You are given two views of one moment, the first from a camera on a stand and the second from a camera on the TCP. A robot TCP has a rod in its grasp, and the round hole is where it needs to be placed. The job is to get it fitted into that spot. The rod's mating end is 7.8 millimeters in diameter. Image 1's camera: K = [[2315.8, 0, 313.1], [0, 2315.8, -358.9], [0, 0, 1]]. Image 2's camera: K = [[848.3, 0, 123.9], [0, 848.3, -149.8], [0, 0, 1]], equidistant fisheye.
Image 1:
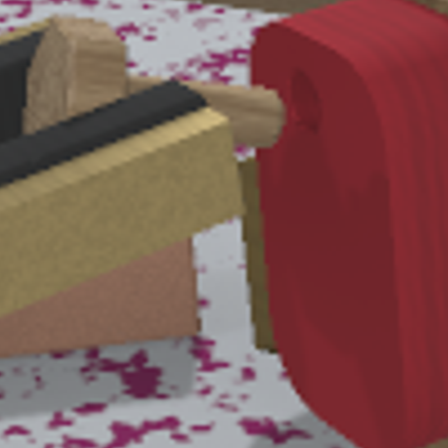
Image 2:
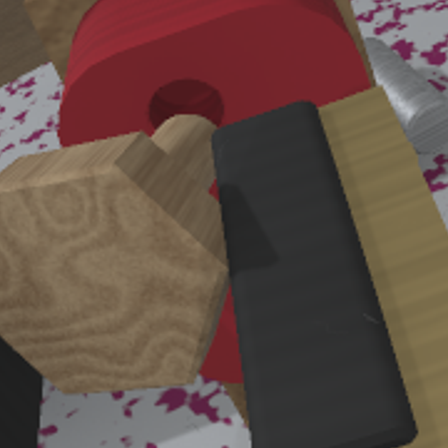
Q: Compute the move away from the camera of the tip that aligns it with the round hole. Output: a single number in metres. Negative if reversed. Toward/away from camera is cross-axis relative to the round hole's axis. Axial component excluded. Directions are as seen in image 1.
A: -0.001
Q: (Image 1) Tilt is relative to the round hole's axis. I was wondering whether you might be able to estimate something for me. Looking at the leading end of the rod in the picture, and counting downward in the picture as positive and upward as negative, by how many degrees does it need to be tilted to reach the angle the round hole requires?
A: -21°
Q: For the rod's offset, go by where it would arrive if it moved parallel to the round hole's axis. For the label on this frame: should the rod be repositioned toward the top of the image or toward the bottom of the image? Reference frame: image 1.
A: Top
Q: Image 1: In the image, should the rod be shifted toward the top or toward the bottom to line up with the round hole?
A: Toward the top
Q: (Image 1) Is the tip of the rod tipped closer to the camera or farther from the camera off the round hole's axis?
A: closer
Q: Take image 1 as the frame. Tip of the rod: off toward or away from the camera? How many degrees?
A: Toward, 2°
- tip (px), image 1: (275, 119)
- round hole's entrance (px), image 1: (304, 101)
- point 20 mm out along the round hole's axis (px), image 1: (172, 141)
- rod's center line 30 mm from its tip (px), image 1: (60, 97)
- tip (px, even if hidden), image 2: (192, 145)
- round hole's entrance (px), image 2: (186, 113)
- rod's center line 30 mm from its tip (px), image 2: (93, 281)
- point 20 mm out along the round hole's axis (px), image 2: (193, 229)
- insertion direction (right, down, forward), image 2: [0.03, -0.25, 0.97]
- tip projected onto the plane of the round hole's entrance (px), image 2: (190, 122)
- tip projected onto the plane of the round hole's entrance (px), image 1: (304, 110)
